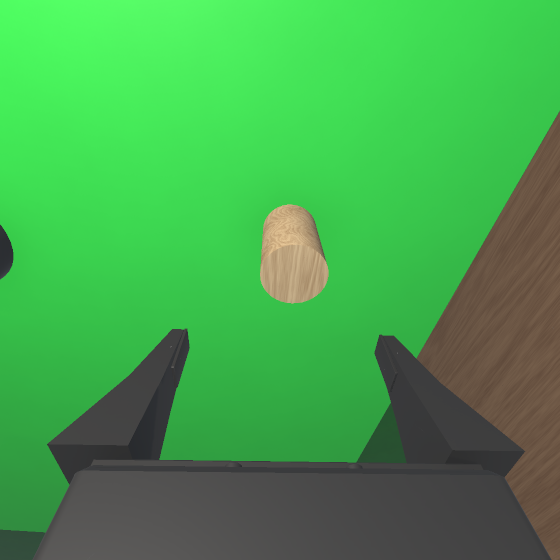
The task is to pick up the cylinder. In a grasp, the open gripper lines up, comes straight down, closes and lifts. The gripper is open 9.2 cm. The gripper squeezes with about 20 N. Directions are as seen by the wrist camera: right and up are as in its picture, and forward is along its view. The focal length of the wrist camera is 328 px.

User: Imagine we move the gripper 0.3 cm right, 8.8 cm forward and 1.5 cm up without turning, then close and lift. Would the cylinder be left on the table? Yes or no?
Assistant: Yes
